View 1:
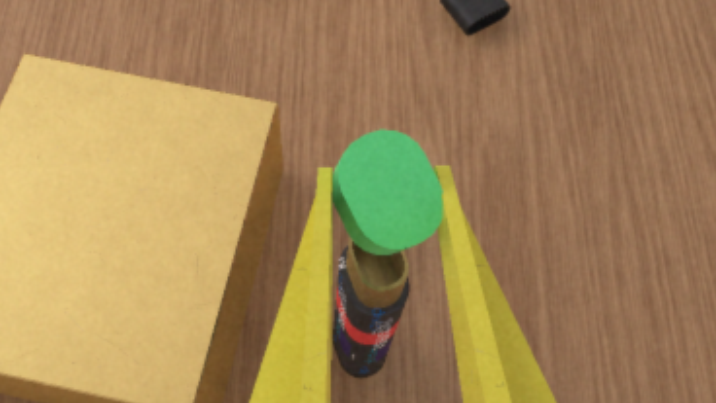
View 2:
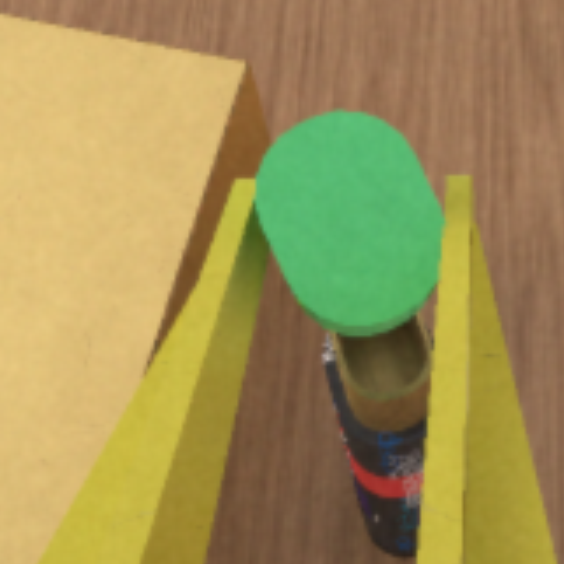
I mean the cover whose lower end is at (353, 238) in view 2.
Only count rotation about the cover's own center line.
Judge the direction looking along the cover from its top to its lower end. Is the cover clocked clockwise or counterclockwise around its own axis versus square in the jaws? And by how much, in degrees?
25.3° counterclockwise
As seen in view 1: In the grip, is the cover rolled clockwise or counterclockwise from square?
counterclockwise
